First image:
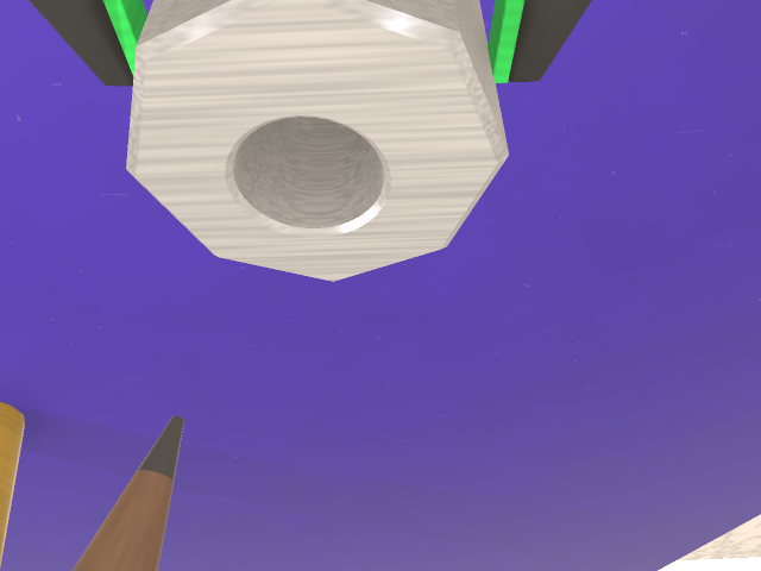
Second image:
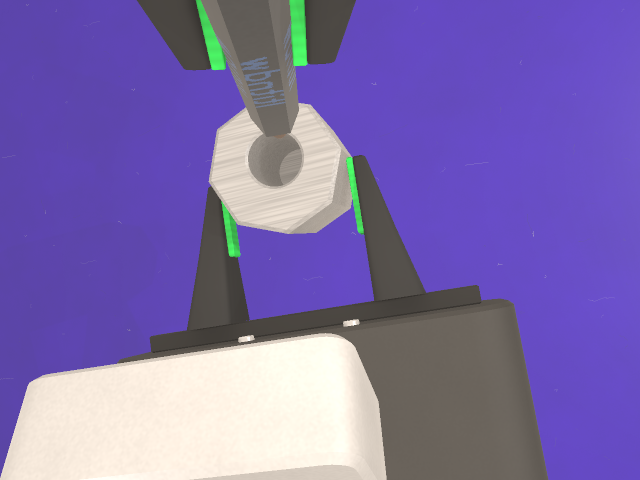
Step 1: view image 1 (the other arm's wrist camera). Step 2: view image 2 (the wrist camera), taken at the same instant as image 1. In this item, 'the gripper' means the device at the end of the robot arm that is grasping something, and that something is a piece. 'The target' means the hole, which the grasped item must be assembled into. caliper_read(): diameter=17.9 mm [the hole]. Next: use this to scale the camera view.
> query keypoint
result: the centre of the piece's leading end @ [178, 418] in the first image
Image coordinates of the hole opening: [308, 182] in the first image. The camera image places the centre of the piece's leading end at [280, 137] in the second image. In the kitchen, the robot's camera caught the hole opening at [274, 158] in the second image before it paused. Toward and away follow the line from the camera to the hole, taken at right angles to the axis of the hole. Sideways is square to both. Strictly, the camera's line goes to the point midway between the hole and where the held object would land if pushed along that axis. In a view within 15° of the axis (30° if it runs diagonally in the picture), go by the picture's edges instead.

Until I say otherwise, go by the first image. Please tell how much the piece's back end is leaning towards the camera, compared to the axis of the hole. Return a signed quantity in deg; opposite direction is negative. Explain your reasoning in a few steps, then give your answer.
If it were straight, the piece would be seen about 65° from end-on
It's seen about 70° from end-on
Its back end leans 70 - 65 = 5° further from the camera, so its leading end points nearer to the camera
Final answer: -5

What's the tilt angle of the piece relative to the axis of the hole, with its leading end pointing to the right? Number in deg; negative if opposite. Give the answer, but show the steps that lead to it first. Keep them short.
Leading end at [178, 418]
10 mm back along its center line: [133, 531]
If it were straight, that would be at [156, 532]
The difference has a component of 23.7 px to the left
At about 12.89 px/mm, that's 23.7 / 12.89 = 1.8 mm
Its back end leans asin(1.8 / 10) = 10° that way, so its leading end points to the right
Final answer: 10

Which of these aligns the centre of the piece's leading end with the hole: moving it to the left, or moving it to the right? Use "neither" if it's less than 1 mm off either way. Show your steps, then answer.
Leading end at [178, 418], hole at [308, 182]
Gap along the axis ≈ 30.6 mm
Pushed straight in, it lands at [224, 181]
Its miss has a component of 84.2 px to the left
Scale that way ≈ 8.61 px/mm
Offset = 84.2 / 8.61 = 9.8 mm
Final answer: Right
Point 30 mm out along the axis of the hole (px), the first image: [290, 413]
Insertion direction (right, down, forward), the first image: [-0.01, -0.79, 0.61]
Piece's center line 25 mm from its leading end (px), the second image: [274, 110]
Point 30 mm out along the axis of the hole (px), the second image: [245, 144]
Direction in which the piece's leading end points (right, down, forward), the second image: [-0.01, 0.05, 1.00]
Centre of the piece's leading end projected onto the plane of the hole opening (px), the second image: [304, 152]

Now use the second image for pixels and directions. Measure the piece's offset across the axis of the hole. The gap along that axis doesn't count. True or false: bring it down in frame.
True

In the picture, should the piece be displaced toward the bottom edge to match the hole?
Yes
